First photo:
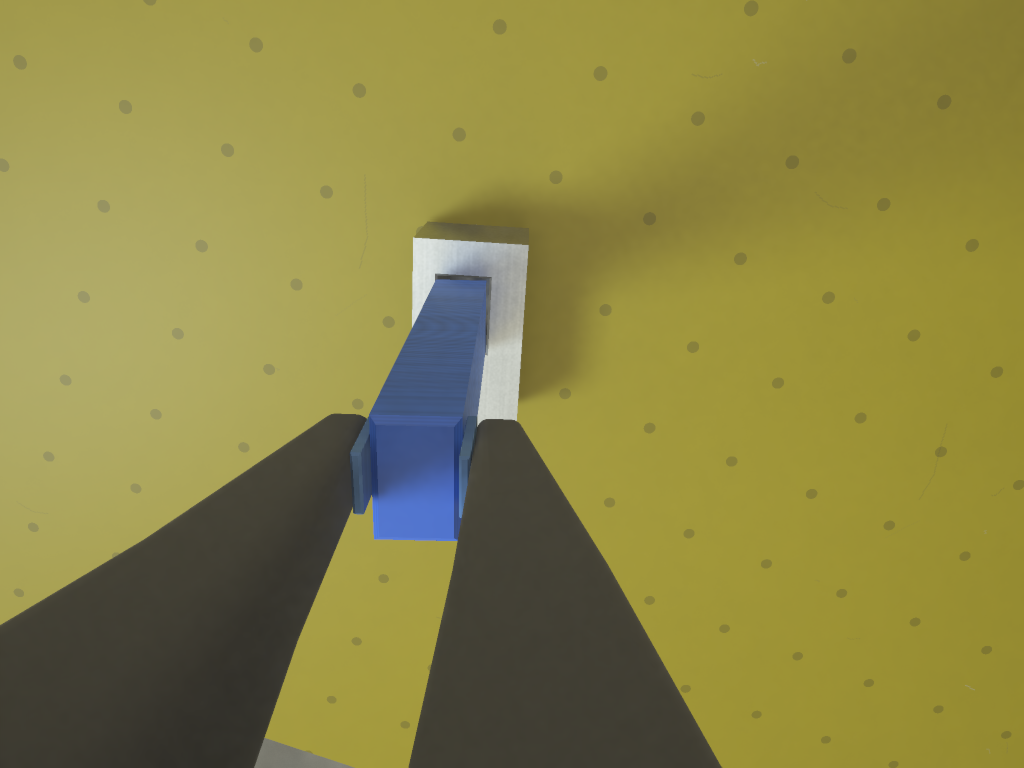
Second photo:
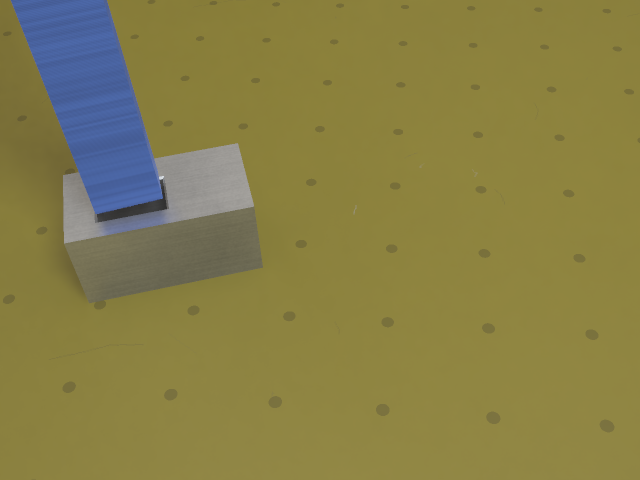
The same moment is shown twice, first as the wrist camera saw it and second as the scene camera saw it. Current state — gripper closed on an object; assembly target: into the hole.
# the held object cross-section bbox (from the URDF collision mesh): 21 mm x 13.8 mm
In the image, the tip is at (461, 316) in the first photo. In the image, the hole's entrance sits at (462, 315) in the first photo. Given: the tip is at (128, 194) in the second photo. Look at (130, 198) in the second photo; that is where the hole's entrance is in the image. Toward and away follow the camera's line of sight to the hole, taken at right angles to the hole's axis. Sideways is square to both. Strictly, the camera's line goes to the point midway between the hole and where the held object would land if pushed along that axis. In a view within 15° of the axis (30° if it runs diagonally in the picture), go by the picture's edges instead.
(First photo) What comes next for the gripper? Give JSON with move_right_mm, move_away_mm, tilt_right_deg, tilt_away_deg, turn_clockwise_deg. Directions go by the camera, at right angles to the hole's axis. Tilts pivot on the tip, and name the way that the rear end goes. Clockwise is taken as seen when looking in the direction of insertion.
{"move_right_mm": 0.1, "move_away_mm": 0.2, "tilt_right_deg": -1, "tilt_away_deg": 2, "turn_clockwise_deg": 2}
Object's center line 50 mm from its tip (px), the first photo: (446, 371)
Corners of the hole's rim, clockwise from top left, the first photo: (437, 275), (489, 279), (485, 353), (435, 349)
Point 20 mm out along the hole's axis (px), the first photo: (455, 335)
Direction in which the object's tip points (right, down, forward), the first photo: [0.00, -0.33, 0.94]
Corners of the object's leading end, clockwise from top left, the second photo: (97, 189), (155, 176), (159, 199), (100, 213)
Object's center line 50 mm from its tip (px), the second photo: (81, 58)
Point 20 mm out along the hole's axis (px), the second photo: (115, 150)
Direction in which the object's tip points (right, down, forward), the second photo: [0.07, 0.69, 0.72]
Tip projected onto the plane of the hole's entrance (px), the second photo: (129, 199)
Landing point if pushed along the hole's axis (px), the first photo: (461, 314)
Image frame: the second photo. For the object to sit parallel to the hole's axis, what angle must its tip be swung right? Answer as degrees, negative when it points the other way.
-1
